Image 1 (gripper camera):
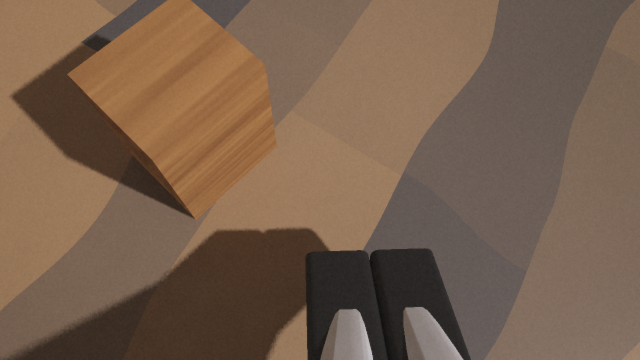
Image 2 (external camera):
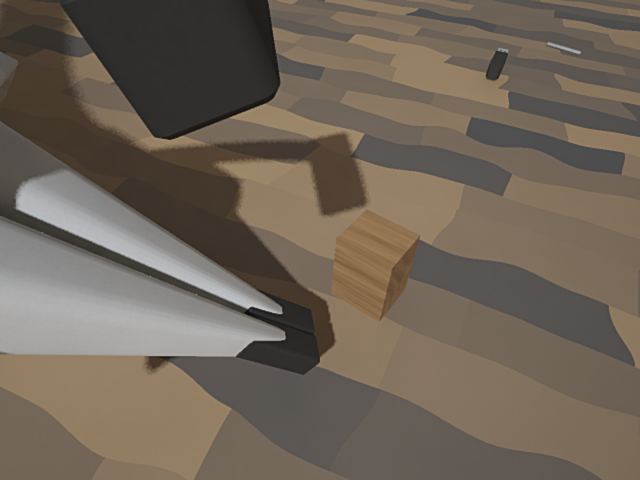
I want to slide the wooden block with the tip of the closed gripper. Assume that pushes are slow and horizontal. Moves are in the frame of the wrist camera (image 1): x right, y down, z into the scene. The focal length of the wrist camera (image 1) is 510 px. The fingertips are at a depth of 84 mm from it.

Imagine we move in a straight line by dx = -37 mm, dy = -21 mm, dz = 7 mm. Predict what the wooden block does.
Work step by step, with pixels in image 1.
The push goes from (368, 270) to (155, 146).
In image 1, it goes mostly left.
The center of mass is at (188, 116). Projected to the push's height, it's at (185, 110).
The push's line passes below the center of mass.
Pushing left, below the center of mass, turns it clockwise.
Answer: It slides, and turns clockwise by about 45° (seen from above).
